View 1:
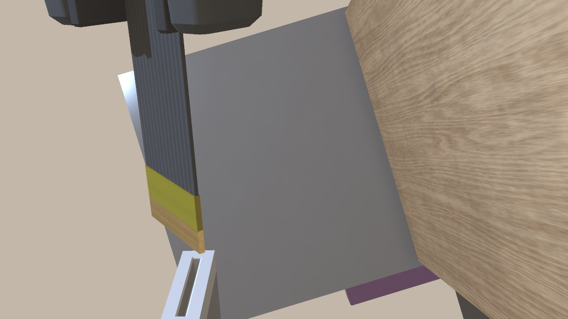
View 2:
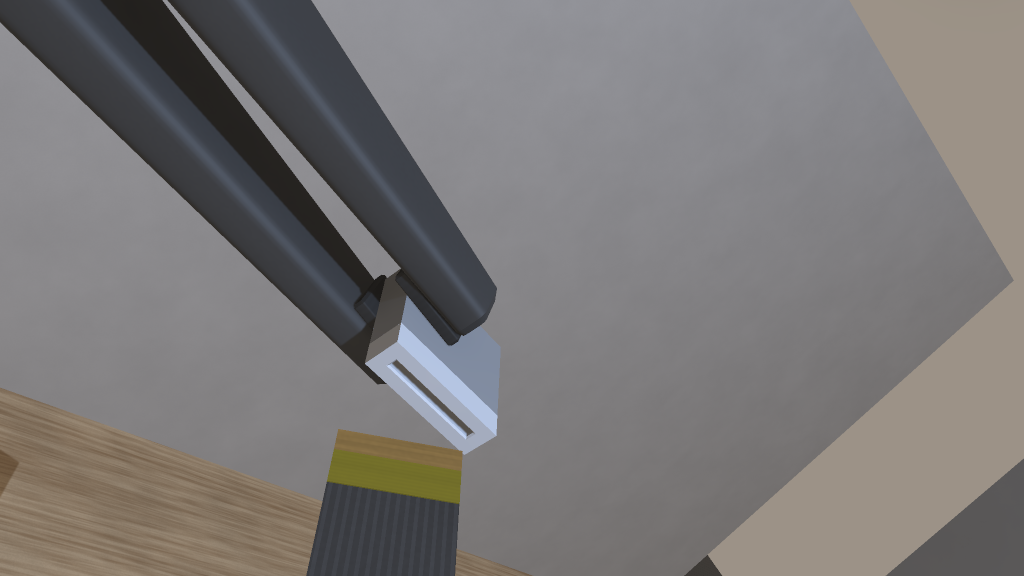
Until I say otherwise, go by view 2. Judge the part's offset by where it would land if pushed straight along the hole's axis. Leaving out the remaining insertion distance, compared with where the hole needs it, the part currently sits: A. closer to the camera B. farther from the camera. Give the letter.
A
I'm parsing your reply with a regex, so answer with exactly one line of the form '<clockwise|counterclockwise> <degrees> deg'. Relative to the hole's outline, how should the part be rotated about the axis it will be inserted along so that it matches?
clockwise 38 deg
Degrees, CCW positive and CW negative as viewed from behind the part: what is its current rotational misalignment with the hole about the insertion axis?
38°
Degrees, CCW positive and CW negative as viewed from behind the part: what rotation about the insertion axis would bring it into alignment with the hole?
-38°
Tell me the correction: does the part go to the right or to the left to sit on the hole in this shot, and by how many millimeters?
To the right, 3.7 millimeters
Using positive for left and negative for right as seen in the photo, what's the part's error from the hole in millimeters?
+3.7 mm
